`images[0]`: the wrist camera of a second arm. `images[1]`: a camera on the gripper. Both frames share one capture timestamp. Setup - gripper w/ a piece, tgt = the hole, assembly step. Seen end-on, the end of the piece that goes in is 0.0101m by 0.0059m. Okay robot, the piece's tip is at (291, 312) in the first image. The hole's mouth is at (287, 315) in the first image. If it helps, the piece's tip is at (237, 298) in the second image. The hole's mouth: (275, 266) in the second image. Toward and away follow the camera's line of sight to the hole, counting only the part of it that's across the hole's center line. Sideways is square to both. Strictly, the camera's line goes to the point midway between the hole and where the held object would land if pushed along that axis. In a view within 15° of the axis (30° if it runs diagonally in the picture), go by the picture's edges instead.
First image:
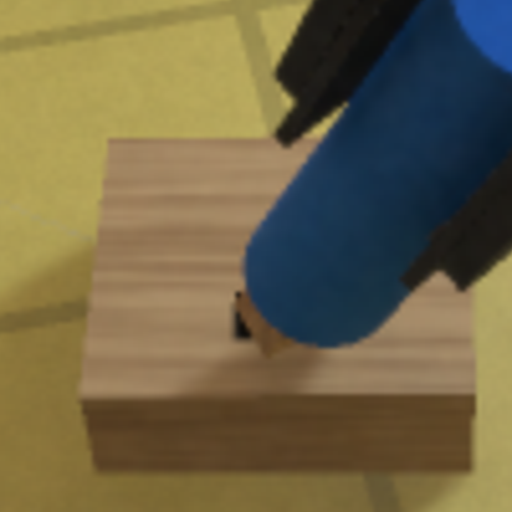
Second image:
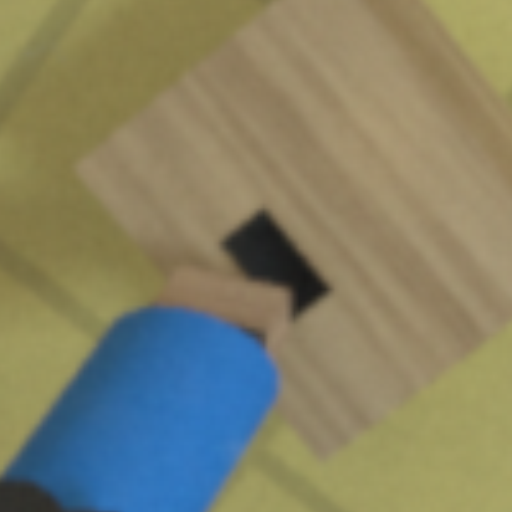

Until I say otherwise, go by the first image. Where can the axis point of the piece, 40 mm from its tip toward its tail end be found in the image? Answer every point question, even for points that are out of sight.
(457, 105)

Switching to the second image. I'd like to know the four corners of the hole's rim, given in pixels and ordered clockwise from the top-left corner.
(217, 242), (264, 205), (333, 290), (287, 326)

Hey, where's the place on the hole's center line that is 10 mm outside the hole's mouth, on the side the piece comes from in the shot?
(217, 291)

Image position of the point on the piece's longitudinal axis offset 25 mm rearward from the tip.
(101, 501)

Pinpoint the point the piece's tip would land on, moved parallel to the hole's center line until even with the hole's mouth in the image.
(258, 289)

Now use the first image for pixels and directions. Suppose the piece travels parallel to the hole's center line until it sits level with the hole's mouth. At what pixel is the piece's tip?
(293, 338)

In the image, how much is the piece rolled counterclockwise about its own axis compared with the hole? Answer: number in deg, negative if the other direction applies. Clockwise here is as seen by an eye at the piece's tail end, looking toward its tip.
36

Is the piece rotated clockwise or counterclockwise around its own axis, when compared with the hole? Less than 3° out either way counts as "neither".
Counterclockwise

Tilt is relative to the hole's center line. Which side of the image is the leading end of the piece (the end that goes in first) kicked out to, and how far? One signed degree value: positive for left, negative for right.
20°

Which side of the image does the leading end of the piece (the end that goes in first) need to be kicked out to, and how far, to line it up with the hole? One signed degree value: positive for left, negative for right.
-20°

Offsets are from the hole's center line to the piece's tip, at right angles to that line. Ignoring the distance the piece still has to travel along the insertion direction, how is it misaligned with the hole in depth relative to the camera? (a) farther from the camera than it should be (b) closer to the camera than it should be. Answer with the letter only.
b

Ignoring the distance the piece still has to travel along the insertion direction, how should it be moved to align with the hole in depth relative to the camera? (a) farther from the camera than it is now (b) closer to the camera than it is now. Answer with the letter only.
a

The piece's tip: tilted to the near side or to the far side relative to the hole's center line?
Far side

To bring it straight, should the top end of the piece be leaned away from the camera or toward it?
Lean it 19 degrees away from the camera.

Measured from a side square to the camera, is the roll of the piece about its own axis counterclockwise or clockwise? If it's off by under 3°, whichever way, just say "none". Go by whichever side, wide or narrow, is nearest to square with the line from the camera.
Clockwise

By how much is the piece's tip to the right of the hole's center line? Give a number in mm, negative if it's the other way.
0

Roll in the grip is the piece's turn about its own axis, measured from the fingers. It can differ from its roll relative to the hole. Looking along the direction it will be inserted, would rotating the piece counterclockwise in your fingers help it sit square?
Yes

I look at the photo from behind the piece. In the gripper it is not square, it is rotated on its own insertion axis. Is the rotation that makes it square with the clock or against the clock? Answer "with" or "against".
against

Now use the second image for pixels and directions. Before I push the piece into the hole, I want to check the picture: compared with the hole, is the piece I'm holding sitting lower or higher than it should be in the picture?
lower

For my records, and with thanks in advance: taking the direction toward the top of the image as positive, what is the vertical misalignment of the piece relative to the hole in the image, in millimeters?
-1 mm
